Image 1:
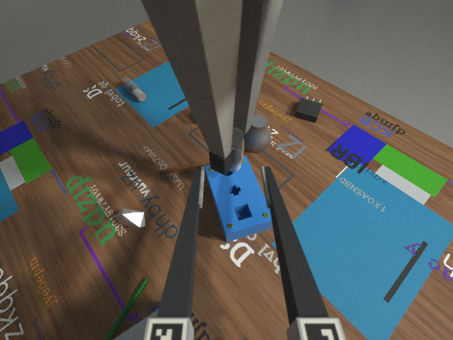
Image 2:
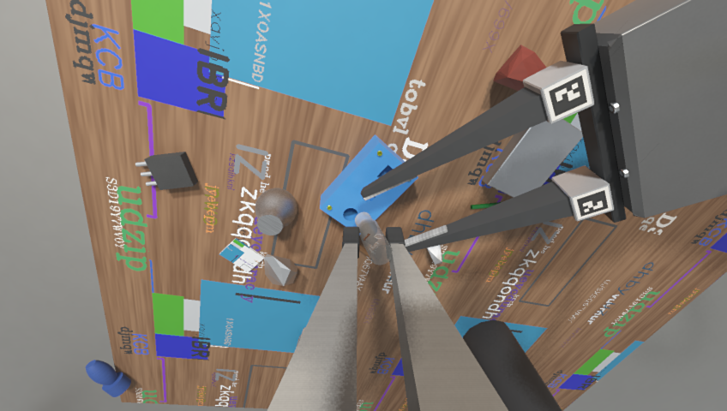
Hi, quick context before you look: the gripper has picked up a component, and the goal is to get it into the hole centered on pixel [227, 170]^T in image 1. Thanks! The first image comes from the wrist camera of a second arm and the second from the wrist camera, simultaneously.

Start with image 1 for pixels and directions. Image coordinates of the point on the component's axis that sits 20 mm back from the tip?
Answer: (233, 154)
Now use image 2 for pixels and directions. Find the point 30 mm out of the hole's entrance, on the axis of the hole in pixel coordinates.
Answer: (352, 235)
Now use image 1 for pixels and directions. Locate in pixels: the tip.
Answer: (233, 165)
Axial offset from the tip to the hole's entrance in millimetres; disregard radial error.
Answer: 25.8 mm
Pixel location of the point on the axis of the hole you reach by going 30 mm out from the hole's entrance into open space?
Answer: (226, 151)
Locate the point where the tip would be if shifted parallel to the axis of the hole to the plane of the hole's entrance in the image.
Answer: (233, 181)
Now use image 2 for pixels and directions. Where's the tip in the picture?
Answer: (362, 219)
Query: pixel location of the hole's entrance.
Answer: (350, 214)
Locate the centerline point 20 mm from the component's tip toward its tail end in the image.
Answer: (370, 232)
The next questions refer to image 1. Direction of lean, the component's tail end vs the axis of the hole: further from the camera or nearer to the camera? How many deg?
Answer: 10 degrees nearer
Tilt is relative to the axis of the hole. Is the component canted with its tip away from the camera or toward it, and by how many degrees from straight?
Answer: Tip away from the camera, 10°
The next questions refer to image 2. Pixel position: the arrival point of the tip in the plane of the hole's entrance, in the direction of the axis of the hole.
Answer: (359, 202)
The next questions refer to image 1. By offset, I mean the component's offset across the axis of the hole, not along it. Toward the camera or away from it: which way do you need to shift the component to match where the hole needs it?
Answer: Away
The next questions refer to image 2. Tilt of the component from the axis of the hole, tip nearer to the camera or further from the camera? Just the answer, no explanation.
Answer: Further
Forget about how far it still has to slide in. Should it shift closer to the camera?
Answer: No
